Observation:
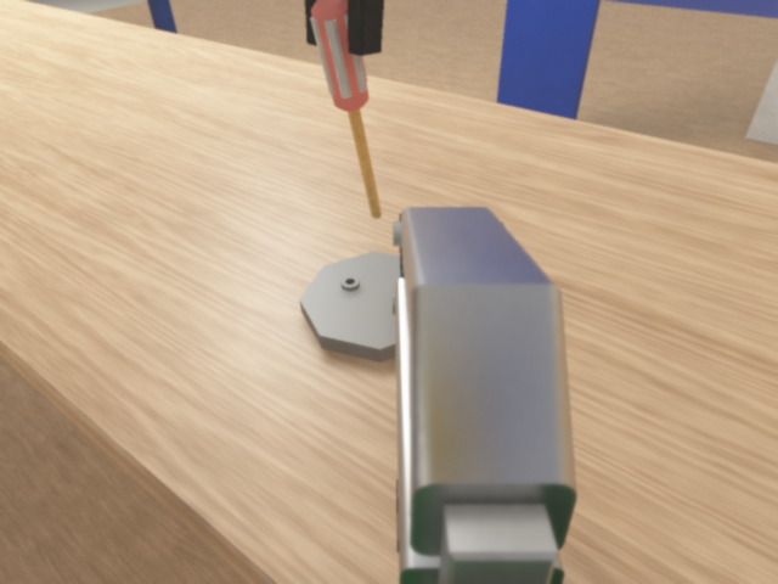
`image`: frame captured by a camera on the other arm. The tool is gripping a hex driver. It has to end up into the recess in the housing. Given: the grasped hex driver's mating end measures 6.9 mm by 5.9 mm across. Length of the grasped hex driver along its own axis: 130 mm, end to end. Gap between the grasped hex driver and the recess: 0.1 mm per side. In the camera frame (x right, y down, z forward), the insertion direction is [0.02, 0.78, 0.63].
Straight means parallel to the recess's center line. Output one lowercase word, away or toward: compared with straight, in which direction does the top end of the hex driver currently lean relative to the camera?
toward

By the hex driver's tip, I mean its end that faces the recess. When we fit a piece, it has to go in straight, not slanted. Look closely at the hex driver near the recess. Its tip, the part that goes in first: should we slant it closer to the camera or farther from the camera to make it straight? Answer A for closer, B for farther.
A

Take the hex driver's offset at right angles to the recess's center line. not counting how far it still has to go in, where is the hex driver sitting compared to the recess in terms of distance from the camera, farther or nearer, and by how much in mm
farther, 22.1 mm

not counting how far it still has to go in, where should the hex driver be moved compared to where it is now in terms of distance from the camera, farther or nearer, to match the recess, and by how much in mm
nearer, 22.1 mm

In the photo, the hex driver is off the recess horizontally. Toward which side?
The right side

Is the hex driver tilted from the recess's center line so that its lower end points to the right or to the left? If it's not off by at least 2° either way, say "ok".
Right

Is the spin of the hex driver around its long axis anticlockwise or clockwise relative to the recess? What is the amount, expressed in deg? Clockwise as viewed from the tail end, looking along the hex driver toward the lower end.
Unclear from this view: somewhere between 32° clockwise and 11° anticlockwise. I'd look again from closer, or from another side.

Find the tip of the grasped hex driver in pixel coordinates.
(376, 216)

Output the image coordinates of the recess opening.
(350, 281)

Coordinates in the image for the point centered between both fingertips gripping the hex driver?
(343, 47)

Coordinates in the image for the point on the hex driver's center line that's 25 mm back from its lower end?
(370, 184)

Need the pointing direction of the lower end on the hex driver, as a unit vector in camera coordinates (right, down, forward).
[0.15, 0.65, 0.75]

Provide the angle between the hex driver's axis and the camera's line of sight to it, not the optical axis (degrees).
50

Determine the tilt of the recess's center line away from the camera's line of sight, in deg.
52

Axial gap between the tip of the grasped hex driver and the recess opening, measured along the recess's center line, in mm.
34.0 mm

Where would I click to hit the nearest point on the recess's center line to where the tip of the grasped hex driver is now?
(346, 236)

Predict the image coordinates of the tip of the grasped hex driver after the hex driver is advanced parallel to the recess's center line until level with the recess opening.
(378, 259)

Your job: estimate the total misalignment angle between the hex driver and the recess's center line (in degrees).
12
